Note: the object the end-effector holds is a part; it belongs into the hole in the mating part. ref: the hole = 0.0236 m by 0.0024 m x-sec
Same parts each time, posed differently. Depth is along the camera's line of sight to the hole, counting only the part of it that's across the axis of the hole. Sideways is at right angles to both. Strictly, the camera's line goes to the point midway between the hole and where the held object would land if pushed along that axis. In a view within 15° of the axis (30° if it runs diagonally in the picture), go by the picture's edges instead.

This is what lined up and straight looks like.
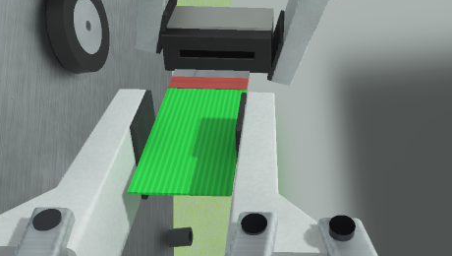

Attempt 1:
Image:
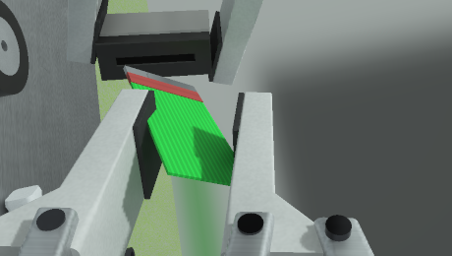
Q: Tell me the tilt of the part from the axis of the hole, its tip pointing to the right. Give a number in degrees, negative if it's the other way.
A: -16
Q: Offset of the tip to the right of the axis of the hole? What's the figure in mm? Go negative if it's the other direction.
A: 1.9
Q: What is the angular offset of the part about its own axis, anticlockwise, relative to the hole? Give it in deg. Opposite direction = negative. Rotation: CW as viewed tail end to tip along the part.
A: -31
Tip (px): [159, 77]
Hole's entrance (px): [155, 60]
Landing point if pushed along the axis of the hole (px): [161, 61]
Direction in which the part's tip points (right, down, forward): [-0.44, -0.43, 0.79]
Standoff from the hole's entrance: 9.8 mm

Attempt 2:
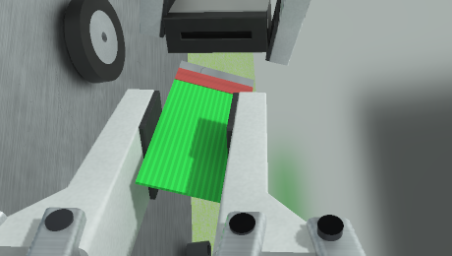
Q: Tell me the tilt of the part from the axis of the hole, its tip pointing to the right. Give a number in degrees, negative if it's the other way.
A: -2
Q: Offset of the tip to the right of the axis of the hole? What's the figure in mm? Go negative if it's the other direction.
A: 4.4
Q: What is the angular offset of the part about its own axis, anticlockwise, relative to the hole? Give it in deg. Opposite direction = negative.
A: -19
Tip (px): [217, 71]
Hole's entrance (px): [215, 35]
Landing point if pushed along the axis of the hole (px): [227, 42]
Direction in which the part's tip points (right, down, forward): [0.00, -0.51, 0.86]
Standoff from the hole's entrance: 21.2 mm

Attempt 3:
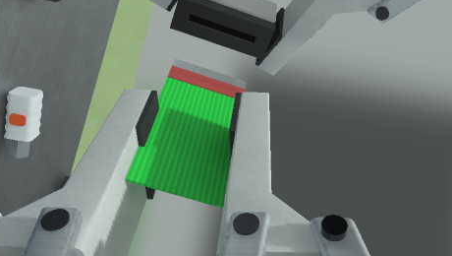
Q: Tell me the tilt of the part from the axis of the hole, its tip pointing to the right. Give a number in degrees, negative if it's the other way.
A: 0
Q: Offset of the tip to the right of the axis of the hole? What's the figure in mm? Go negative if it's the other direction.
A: 0.0
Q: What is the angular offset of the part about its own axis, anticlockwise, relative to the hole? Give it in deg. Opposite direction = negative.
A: 0
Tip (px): [210, 71]
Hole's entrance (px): [222, 29]
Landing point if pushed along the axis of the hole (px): [222, 29]
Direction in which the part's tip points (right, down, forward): [0.00, -0.51, 0.86]
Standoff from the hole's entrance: 27.8 mm

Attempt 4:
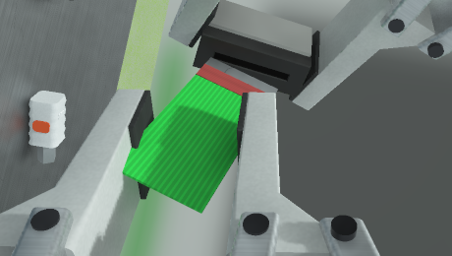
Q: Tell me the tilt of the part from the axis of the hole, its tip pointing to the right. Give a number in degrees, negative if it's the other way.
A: 16
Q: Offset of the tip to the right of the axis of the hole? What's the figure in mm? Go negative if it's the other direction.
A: -1.8
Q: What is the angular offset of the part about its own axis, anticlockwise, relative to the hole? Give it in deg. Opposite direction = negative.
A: 1
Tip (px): [243, 74]
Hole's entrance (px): [251, 67]
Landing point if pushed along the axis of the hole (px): [245, 65]
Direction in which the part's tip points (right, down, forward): [0.29, -0.48, 0.83]
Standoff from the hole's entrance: 4.7 mm

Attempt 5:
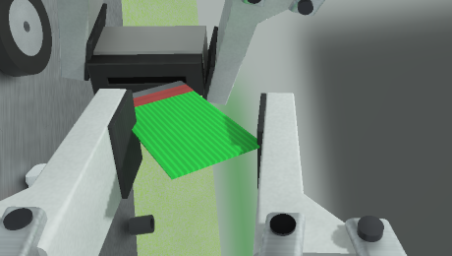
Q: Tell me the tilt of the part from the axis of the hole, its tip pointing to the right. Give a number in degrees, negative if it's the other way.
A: -22
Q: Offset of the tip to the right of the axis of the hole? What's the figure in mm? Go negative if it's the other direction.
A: 0.5
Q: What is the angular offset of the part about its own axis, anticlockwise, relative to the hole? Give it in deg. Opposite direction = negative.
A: 0
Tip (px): [145, 91]
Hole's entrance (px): [146, 80]
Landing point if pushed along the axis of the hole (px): [149, 76]
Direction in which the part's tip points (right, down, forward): [-0.55, -0.26, 0.79]
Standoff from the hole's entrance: 7.5 mm

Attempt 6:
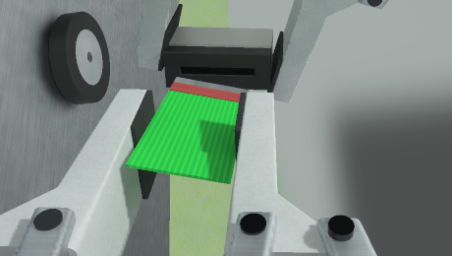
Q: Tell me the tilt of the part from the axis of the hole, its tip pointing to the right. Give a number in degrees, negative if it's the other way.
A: 2
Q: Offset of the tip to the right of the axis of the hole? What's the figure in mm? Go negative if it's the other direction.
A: -0.1
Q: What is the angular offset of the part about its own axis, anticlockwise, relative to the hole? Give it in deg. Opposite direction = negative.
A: -10
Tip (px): [212, 85]
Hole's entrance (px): [217, 71]
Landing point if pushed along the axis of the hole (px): [217, 70]
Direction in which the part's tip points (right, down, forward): [-0.01, -0.34, 0.94]
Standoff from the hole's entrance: 10.5 mm

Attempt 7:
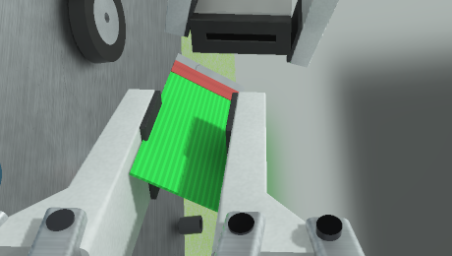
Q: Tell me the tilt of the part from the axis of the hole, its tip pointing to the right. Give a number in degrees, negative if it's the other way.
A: 0
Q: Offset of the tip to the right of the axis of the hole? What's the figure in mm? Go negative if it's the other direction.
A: -6.7
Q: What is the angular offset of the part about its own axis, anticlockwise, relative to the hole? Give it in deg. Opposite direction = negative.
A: -30
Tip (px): [211, 71]
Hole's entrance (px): [240, 37]
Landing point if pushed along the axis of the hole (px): [221, 34]
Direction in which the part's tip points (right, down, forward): [0.00, -0.51, 0.86]
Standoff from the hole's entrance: 24.6 mm
